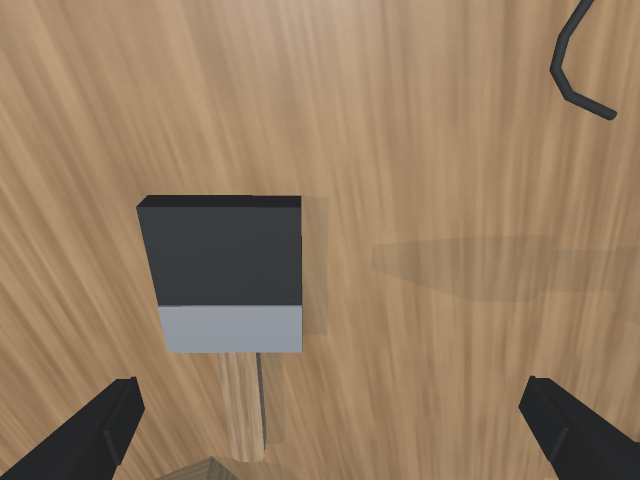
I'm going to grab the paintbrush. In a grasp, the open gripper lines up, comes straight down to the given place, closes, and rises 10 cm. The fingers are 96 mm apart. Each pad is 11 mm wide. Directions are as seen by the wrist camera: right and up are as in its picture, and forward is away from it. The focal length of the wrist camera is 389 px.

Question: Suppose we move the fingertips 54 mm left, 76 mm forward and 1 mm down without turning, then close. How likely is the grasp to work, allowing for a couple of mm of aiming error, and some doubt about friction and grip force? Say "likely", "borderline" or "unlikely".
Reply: likely
